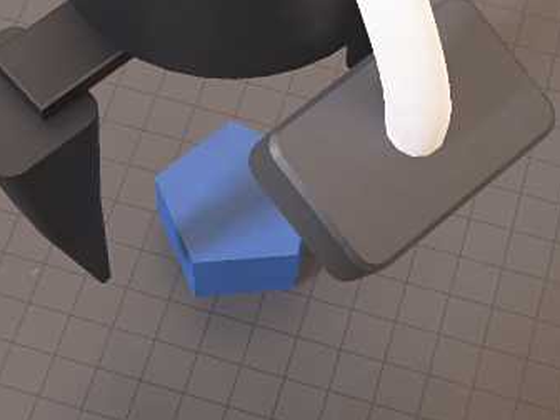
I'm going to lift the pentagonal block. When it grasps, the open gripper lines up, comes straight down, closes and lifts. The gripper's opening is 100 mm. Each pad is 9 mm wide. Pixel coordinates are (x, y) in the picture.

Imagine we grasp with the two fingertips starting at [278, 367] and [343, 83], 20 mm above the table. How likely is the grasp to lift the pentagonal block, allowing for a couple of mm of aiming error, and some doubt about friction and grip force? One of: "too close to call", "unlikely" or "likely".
too close to call
